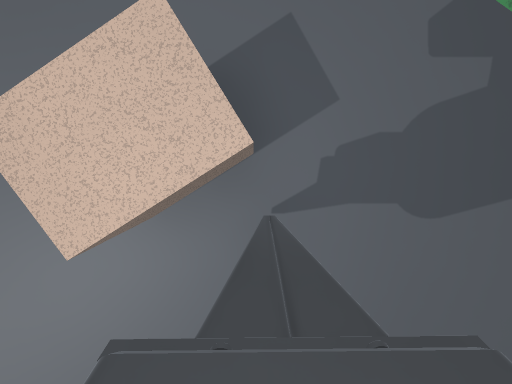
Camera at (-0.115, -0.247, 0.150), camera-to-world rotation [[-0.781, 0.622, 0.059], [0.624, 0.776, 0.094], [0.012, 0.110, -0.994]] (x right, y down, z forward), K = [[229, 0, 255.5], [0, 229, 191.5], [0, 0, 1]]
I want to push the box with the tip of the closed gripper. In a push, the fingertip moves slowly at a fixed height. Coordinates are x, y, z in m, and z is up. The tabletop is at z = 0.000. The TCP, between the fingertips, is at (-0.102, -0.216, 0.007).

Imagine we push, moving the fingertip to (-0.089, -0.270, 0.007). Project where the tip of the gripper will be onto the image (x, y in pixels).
(198, 164)

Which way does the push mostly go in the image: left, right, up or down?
left

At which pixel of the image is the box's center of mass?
(153, 142)

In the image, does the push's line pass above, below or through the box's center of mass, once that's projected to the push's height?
Through it

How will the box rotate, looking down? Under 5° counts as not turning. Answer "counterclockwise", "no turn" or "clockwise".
no turn
